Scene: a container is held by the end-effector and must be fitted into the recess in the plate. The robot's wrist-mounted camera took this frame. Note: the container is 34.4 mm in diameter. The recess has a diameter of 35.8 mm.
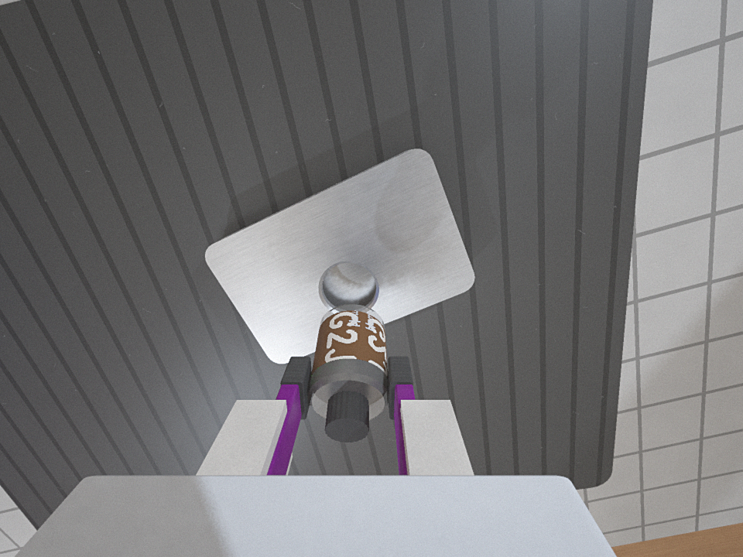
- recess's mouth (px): (348, 290)
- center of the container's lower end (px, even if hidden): (352, 326)
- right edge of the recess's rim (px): (376, 293)
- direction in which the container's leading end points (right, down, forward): [-0.01, -0.57, 0.82]
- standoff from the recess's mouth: 41 mm
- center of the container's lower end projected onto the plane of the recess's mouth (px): (355, 295)
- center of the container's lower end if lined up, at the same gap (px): (343, 319)
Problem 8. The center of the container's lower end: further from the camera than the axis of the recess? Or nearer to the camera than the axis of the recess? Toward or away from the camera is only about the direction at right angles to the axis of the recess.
further
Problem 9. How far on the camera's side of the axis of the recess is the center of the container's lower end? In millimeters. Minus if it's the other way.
-3
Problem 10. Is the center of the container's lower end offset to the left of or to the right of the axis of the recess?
right
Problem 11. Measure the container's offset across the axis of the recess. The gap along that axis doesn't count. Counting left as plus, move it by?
5 mm
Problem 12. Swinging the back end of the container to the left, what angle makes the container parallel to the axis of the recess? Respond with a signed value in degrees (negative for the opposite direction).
3
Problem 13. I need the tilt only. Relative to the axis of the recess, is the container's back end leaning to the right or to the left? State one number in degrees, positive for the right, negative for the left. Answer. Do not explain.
3
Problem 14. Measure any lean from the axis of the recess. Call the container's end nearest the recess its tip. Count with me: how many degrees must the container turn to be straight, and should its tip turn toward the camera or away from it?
14 degrees, away from the camera.
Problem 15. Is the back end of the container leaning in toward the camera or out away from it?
away
